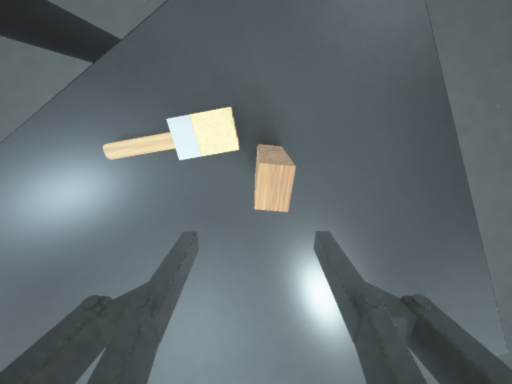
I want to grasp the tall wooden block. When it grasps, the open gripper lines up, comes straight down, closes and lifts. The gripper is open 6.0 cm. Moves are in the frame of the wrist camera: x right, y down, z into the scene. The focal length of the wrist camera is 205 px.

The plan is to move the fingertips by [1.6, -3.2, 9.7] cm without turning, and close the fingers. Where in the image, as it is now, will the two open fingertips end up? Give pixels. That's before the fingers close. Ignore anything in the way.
[242, 185] and [302, 185]

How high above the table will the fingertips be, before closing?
5.9 cm

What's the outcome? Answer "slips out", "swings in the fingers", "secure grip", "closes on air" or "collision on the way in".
secure grip

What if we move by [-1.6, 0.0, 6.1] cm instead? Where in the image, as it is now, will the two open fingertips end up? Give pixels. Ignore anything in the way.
[199, 222] and [273, 222]

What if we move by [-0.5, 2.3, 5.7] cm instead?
[212, 252] and [287, 252]
